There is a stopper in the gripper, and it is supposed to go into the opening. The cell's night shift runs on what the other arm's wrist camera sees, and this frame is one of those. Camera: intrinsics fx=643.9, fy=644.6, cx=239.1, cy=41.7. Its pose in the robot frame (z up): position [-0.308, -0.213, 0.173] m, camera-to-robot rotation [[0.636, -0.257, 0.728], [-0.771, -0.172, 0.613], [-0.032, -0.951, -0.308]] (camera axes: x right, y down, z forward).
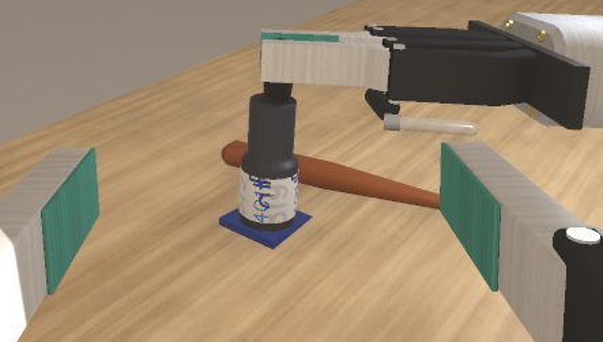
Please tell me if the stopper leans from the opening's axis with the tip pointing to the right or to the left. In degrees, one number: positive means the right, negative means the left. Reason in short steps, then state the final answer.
Tip at (277, 93)
10 mm back along its center line: (278, 73)
If it were straight, that would be at (278, 72)
The difference has a component of 0.2 px to the right
At about 2.21 px/mm, that's 0.2 / 2.21 = 0.1 mm
Its tail end leans asin(0.1 / 10) = 1° that way, so its tip points to the left
Answer: -1
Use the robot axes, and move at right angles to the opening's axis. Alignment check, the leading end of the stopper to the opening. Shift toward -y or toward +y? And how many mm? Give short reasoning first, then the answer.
Move to the right ≈ -1.7 mm, along [0.58, -0.82, -0.07]
Move away from the viewer ≈ -6.2 mm, along [0.81, 0.58, -0.09]
y: -1.7 × -0.82 + -6.2 × 0.58 = -2.2 mm
Answer: -y, 2.2 mm
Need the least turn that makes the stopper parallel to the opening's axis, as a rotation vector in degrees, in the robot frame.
[-5, 6, 1]
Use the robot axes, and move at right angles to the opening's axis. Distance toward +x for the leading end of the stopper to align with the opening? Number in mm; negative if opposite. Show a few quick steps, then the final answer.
Move to the right ≈ -1.7 mm, along [0.58, -0.82, -0.07]
Move away from the viewer ≈ -6.2 mm, along [0.81, 0.58, -0.09]
x: -1.7 × 0.58 + -6.2 × 0.81 = -6.0 mm
Answer: -6.0
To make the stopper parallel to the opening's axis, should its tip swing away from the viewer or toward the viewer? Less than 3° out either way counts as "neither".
Toward
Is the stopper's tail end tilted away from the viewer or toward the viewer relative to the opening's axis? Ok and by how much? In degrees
Toward, 8°
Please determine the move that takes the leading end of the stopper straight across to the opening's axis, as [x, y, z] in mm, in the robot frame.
[-6.0, -2.1, 0.7]
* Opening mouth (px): (273, 99)
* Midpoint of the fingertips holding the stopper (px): (260, 53)
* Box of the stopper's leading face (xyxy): [263, 87, 291, 99]
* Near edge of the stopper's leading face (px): (277, 99)
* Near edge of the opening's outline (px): (272, 104)
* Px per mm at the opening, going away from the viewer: 0.7
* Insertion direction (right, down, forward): [-0.04, 0.97, 0.22]
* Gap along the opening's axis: 1.1 mm
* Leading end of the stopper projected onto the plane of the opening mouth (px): (277, 95)
